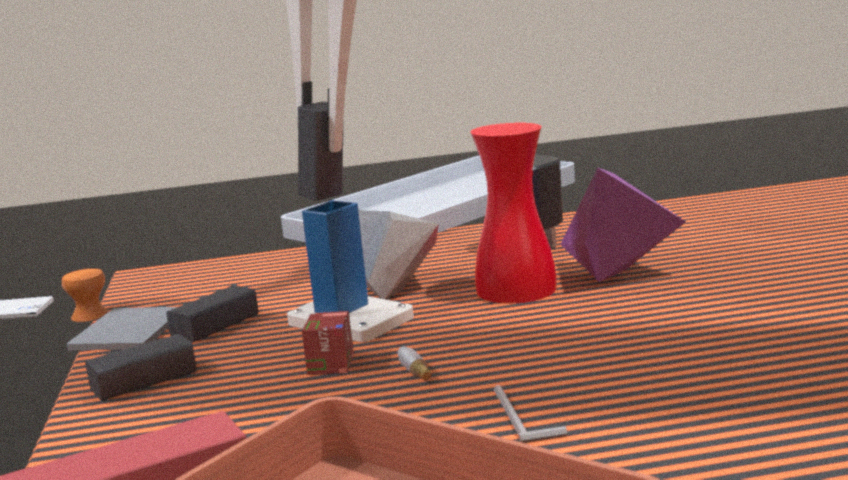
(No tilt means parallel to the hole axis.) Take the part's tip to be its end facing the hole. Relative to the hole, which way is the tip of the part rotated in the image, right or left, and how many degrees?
Left, 7 degrees

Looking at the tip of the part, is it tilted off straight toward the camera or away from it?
Away

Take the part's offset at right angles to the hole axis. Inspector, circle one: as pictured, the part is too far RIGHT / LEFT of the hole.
Left
